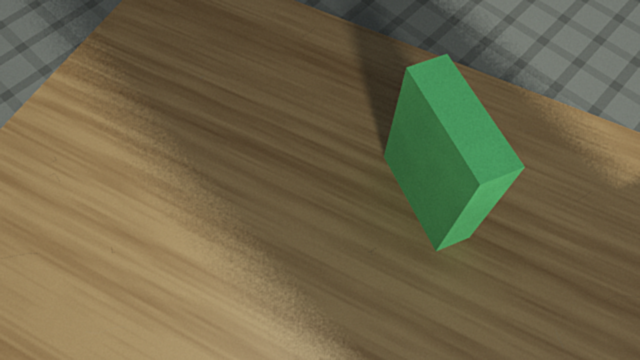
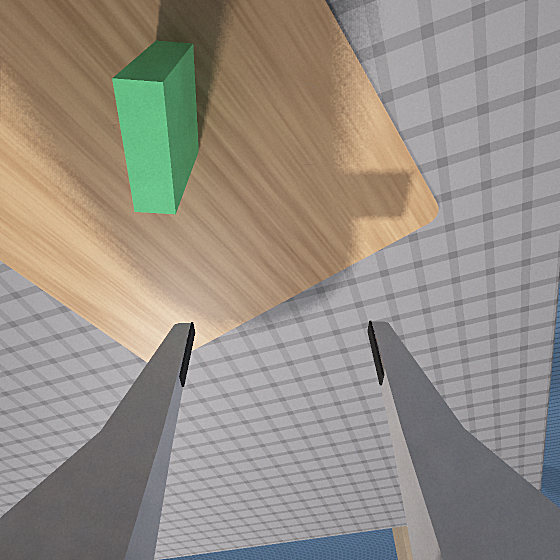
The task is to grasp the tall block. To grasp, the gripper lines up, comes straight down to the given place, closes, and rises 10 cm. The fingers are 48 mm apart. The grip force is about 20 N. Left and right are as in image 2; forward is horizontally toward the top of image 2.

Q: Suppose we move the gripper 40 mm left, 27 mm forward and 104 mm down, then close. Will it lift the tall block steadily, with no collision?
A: Yes

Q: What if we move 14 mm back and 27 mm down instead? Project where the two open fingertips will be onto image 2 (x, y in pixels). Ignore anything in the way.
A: (211, 299) and (350, 298)

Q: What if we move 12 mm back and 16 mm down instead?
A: (207, 319) and (355, 318)

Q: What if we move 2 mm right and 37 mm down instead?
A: (216, 249) and (355, 248)

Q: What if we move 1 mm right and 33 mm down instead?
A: (213, 256) and (355, 255)
